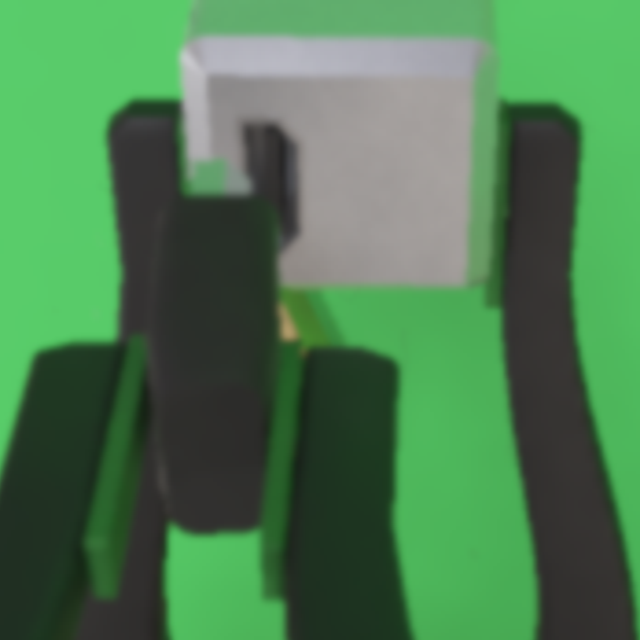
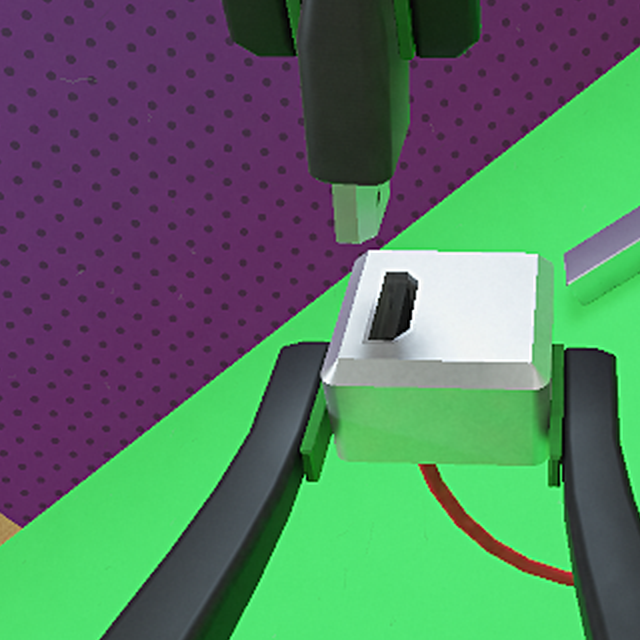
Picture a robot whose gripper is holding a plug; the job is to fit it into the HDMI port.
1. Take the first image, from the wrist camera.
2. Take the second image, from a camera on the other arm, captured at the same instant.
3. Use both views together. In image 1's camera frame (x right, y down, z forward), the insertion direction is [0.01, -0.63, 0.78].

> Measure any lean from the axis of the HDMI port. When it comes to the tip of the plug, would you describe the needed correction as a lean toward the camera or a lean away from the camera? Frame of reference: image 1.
Toward
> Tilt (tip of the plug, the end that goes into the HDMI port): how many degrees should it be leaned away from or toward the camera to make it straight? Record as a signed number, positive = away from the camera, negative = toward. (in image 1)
-3.1°
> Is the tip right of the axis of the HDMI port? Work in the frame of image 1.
no
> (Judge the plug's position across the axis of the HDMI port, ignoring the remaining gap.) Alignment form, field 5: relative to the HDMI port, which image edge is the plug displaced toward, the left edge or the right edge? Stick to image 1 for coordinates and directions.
Left edge
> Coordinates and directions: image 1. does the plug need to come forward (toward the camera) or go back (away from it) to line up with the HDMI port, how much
back, 3 mm
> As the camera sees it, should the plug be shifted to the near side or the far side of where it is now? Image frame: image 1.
the far side
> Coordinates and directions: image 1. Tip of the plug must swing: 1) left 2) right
2
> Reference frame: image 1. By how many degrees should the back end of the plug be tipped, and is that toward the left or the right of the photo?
3.1°, toward the left.
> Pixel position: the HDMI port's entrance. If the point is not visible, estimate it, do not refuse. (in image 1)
(272, 190)
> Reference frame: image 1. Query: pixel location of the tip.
(225, 228)
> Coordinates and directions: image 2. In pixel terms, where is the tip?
(365, 214)
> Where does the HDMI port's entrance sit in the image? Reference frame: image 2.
(395, 304)
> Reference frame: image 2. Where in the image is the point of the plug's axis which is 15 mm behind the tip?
(359, 101)
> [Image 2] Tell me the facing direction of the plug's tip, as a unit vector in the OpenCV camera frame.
[-0.08, 0.78, 0.61]
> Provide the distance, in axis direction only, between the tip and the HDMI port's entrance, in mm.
11
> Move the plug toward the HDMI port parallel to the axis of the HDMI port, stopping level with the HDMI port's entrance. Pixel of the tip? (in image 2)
(375, 287)
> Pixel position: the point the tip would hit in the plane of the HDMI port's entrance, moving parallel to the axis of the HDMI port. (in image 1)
(235, 156)
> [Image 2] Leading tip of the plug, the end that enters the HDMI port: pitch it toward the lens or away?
Away
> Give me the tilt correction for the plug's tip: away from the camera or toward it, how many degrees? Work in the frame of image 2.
Away from the camera, 1.7°
